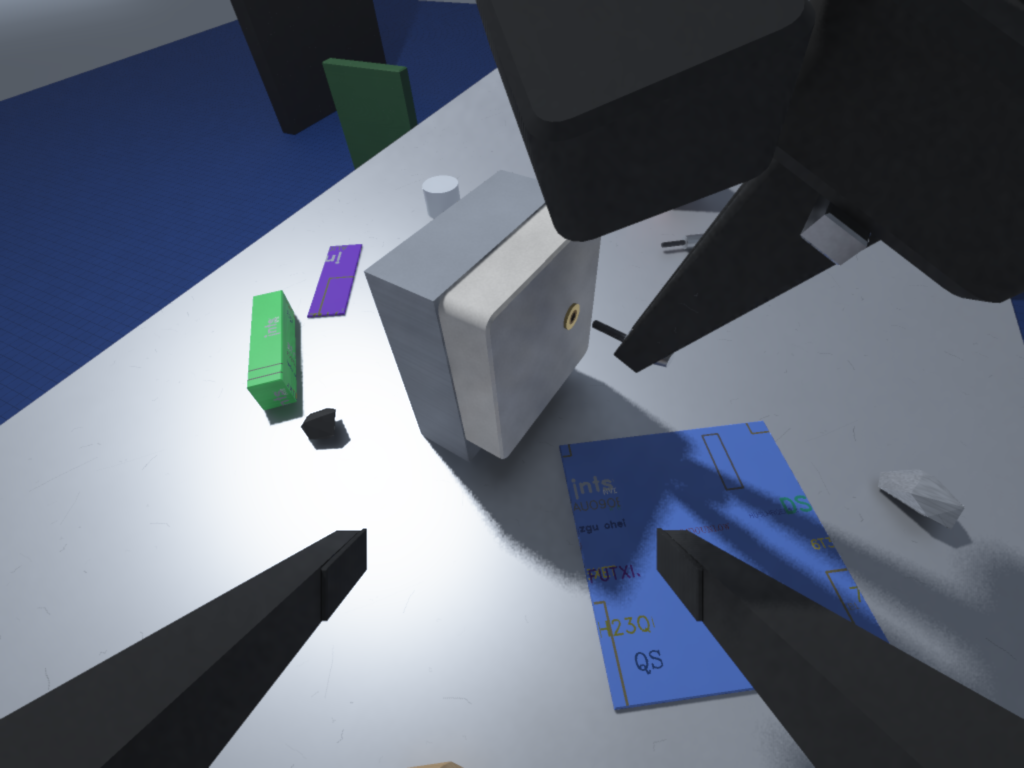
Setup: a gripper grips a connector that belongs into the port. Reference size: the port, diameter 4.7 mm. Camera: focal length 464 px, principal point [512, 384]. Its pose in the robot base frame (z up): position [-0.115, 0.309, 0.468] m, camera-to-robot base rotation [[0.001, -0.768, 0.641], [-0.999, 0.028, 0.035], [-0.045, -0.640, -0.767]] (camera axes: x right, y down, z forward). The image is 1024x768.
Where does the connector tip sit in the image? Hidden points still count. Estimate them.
[593, 323]
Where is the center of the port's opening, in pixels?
[573, 317]
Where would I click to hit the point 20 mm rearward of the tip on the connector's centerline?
[631, 341]
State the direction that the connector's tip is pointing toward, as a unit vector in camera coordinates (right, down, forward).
[-0.76, -0.47, 0.45]
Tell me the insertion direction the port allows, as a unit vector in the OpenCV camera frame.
[-0.83, -0.40, 0.38]
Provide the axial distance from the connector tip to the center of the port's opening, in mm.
10
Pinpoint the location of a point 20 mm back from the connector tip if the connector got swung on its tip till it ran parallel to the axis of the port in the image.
[634, 339]
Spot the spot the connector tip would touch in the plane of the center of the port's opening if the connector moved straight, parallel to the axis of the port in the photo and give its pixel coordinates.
[573, 315]
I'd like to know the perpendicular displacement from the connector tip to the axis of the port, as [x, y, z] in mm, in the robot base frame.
[-0.6, 0.4, -0.3]
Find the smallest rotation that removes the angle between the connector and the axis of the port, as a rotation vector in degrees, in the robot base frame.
[1, 0, 7]
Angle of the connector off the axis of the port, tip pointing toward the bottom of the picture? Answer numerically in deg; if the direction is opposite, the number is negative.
-4
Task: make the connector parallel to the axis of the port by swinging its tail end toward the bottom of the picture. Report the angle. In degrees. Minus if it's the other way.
-4
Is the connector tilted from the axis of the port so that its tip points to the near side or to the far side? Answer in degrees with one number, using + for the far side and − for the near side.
5
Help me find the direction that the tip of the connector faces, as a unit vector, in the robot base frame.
[0.64, 0.76, -0.01]
